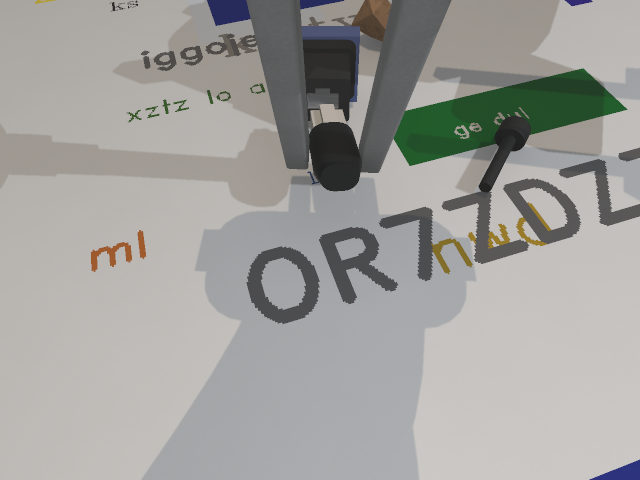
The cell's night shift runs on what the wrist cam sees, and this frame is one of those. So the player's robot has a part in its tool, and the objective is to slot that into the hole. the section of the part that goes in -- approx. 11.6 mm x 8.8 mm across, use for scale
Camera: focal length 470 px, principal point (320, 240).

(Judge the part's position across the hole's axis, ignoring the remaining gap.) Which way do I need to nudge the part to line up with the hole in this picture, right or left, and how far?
Left, 1.6 mm
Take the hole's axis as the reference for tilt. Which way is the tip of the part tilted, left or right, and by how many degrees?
Left, 8 degrees
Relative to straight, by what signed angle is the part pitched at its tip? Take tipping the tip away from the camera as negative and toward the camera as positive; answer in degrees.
-14°
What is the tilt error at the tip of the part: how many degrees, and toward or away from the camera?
14° away from the camera
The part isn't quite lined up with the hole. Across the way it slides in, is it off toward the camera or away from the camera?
toward
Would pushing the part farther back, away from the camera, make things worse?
No
